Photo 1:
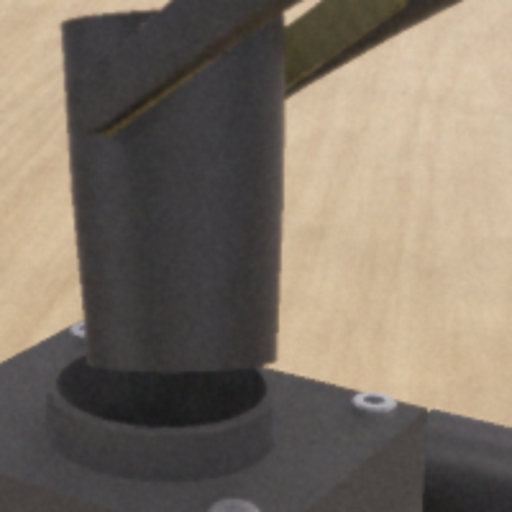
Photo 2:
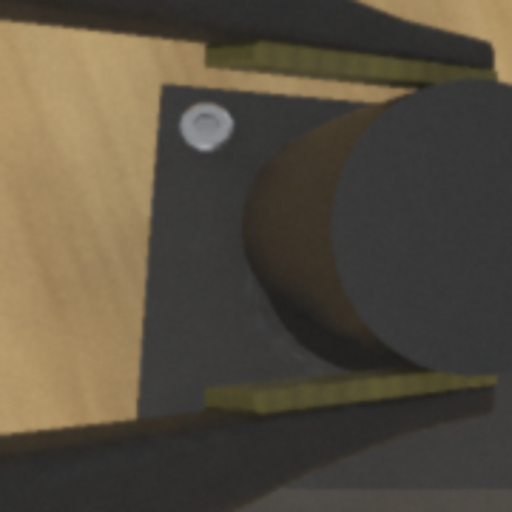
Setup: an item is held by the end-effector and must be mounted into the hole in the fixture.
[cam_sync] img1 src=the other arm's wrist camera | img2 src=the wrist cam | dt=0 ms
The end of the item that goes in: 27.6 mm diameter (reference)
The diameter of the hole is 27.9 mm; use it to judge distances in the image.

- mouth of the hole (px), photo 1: (161, 383)
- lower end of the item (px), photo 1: (181, 361)
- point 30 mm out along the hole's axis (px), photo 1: (163, 165)
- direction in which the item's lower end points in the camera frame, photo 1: [0.03, 1.00, -0.04]
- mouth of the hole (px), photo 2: (382, 262)
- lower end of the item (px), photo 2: (347, 227)
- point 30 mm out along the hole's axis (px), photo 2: (421, 201)
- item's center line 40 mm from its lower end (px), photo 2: (466, 227)
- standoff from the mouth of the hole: 5.2 mm
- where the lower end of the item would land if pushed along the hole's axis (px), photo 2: (342, 237)
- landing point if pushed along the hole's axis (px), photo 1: (181, 398)

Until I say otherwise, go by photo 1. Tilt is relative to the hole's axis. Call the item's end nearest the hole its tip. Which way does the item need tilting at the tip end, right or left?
Left

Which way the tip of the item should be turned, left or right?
It should be turned to the left.

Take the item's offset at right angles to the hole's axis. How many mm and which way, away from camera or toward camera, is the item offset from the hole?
4.9 mm toward the camera.

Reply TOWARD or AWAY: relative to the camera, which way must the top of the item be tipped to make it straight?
TOWARD
